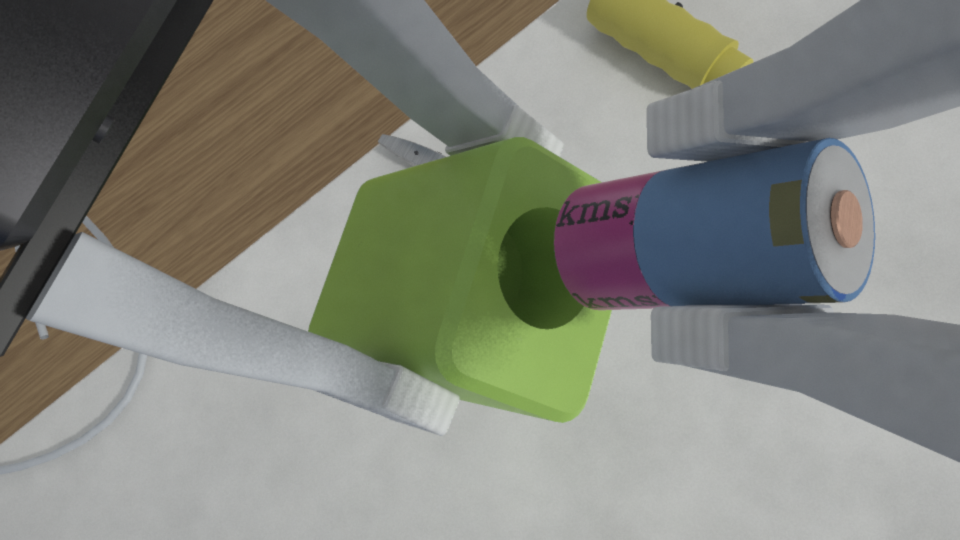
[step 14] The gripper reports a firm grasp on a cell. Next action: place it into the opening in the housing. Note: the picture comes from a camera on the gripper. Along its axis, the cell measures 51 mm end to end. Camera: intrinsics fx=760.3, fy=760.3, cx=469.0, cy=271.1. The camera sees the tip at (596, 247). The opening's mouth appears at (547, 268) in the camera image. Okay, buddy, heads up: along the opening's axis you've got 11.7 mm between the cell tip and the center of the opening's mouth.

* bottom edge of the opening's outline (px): (551, 329)
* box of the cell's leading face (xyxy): [552, 185, 634, 310]
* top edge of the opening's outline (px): (544, 207)
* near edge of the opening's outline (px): (497, 271)
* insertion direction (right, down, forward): [-0.54, 0.02, 0.84]
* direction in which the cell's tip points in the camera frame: [-0.65, 0.06, 0.76]
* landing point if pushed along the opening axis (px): (559, 250)
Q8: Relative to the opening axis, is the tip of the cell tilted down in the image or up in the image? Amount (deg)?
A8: down, 2.1°
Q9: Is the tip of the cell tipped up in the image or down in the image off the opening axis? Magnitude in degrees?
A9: down, 2.1°
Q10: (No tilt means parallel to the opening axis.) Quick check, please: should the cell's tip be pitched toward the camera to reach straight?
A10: No
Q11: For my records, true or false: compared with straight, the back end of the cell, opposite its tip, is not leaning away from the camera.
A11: False
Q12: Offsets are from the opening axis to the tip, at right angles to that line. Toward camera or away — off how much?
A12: 3.6 mm away from the camera.
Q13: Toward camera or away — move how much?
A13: 3.6 mm toward the camera.
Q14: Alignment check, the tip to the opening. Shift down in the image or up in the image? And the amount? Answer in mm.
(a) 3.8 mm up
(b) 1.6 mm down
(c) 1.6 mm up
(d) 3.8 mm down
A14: d
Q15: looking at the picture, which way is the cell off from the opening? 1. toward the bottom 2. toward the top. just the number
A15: 2
